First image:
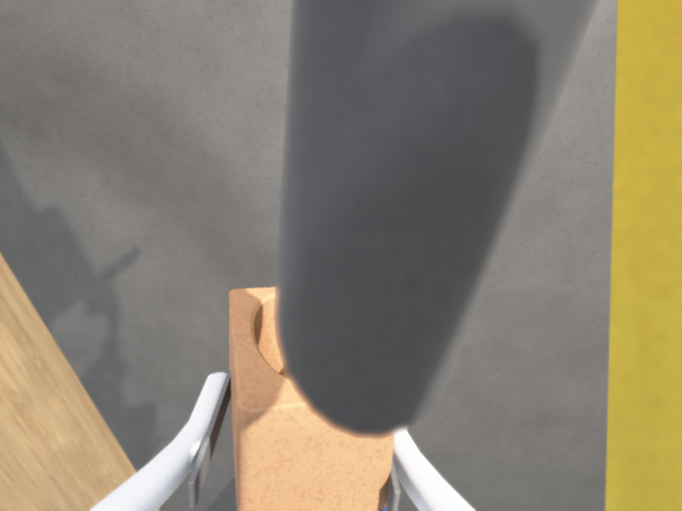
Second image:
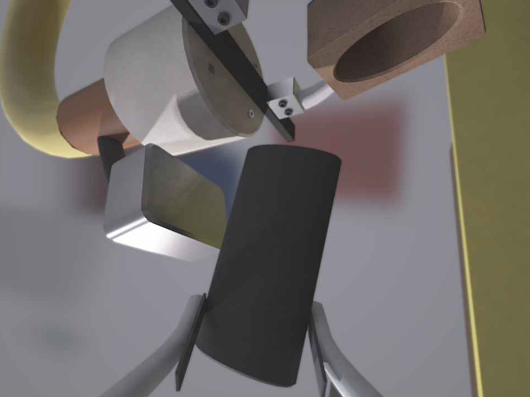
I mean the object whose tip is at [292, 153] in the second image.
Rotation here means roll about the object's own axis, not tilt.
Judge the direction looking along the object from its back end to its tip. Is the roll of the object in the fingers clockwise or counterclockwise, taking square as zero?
counterclockwise

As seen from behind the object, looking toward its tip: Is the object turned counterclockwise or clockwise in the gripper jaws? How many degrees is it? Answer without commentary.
23 degrees counterclockwise

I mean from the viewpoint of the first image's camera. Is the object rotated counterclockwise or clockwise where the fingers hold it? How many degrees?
23 degrees counterclockwise

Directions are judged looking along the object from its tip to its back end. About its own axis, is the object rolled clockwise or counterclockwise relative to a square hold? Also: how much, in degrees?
23 degrees clockwise
